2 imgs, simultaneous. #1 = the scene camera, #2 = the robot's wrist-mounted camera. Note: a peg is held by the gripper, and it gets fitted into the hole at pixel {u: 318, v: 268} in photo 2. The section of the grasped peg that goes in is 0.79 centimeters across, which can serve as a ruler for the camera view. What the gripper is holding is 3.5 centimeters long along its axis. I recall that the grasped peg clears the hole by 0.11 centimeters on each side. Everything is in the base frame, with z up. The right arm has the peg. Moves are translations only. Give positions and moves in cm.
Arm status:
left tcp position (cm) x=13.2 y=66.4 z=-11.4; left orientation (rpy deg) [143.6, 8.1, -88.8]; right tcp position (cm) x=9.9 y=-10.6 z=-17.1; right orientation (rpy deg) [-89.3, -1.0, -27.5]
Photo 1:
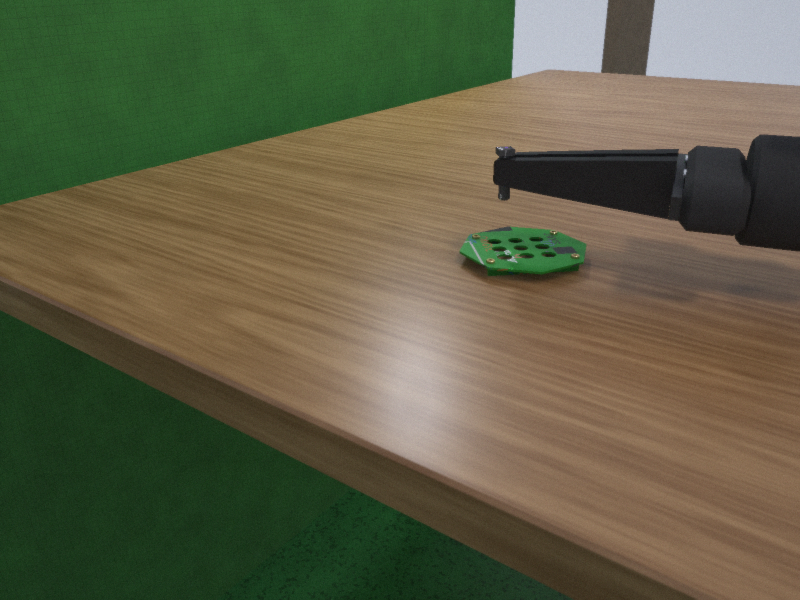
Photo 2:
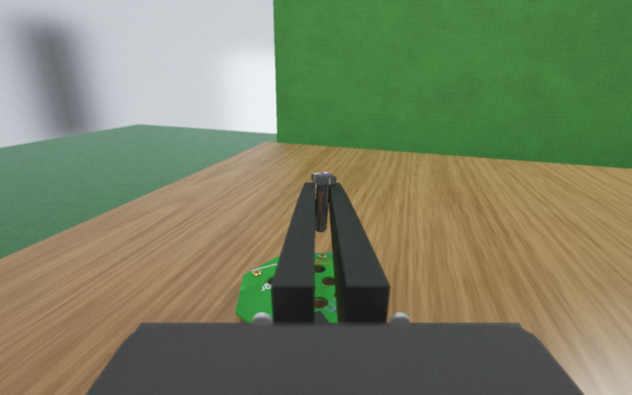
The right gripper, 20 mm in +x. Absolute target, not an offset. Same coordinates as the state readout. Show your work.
Now at x=9.9 y=-10.6 z=-17.1
Move by x=2.0 y=0.0 z=0.0
x: 9.9 + 2.0 = 11.9
y: -10.6 + 0.0 = -10.6
z: -17.1 + 0.0 = -17.1
Answer: x=11.9 y=-10.6 z=-17.1
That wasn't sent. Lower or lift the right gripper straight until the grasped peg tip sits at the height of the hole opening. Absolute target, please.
x=9.9 y=-10.6 z=-20.2
